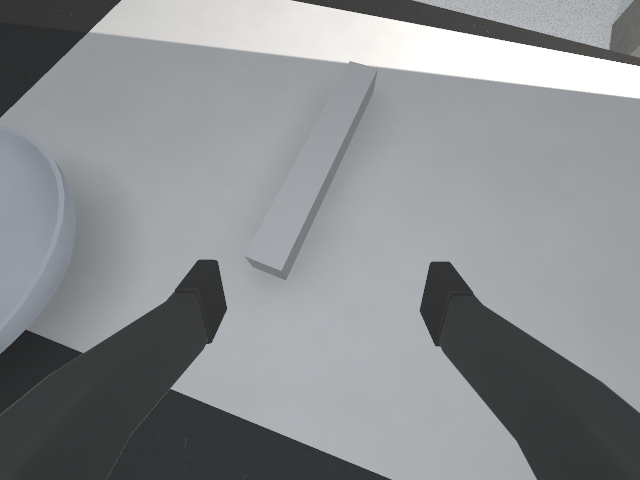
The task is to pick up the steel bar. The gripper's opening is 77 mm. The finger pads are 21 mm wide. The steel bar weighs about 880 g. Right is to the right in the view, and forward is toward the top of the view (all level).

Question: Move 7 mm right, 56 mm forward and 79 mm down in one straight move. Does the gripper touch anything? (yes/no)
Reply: yes

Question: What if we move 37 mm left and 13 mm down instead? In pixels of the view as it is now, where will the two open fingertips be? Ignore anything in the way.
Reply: (147, 293) and (326, 294)

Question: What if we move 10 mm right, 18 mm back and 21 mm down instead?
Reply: (257, 338) and (436, 340)
